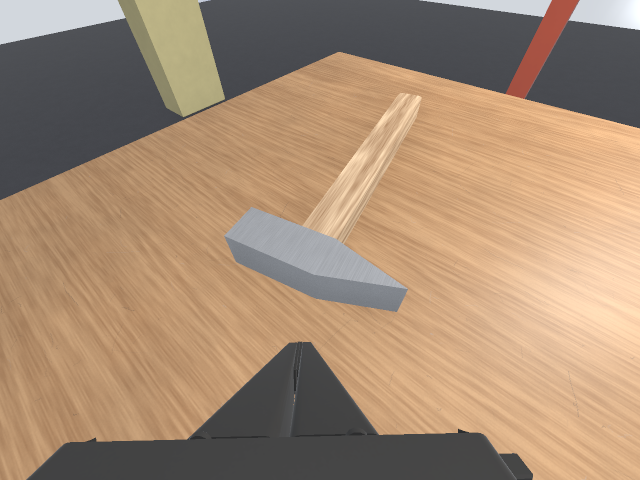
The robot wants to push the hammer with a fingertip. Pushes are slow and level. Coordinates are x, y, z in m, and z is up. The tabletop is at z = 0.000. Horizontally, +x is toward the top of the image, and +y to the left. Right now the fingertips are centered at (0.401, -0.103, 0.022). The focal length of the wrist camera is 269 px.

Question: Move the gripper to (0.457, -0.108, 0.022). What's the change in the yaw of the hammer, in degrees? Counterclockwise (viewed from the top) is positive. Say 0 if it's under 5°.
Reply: 0

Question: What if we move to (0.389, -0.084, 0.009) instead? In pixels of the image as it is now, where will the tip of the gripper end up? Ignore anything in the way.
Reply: (260, 387)

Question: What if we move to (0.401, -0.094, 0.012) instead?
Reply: (283, 358)

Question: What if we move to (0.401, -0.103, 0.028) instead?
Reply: (299, 348)
